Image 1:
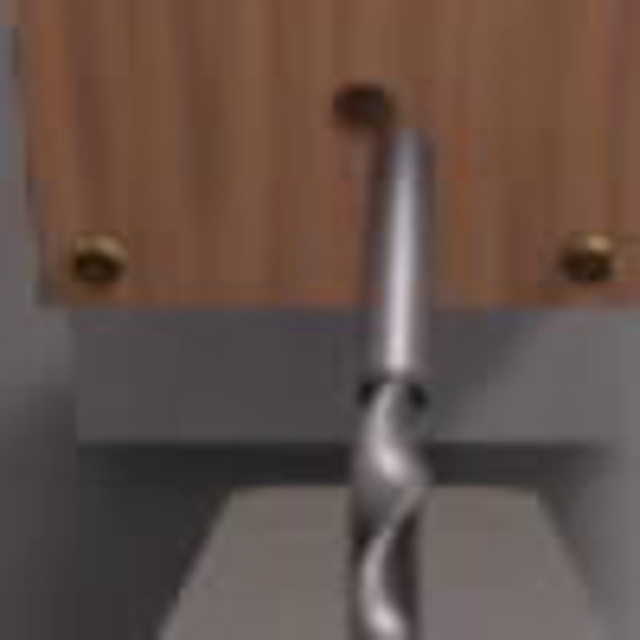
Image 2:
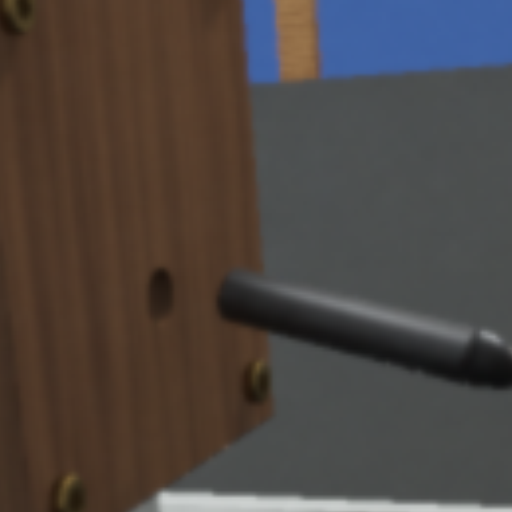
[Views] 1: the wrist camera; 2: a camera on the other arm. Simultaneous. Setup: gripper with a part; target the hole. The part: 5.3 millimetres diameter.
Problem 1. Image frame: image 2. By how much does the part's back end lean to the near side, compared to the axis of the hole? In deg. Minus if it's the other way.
-1

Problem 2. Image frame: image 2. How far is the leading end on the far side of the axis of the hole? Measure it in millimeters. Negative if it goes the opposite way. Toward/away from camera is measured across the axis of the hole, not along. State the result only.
3.2

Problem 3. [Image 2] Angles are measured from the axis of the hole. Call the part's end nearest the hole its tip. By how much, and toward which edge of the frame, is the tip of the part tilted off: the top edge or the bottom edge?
13° toward the top edge

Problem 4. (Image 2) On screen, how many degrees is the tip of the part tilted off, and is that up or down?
13°, up
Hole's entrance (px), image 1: (363, 113)
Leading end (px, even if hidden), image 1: (403, 152)
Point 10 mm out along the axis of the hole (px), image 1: (362, 176)
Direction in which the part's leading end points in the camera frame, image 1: [0.03, -0.75, 0.66]
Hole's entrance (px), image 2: (160, 296)
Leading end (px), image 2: (227, 293)
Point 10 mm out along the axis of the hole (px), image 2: (253, 298)
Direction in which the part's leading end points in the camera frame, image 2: [-0.83, -0.28, 0.48]
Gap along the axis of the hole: 5.7 mm
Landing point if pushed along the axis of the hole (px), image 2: (175, 292)
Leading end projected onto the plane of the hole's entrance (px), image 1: (402, 117)

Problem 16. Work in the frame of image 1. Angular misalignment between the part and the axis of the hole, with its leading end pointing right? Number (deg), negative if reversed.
2
